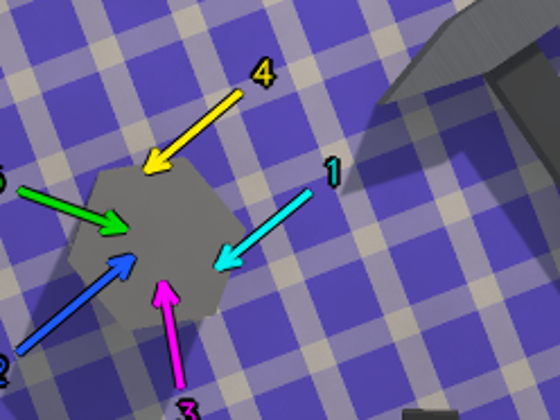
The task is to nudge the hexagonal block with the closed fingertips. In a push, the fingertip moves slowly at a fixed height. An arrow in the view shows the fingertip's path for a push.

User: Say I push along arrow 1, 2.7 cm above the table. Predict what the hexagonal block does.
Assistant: It slides, and turns clockwise by about 25° (seen from above).
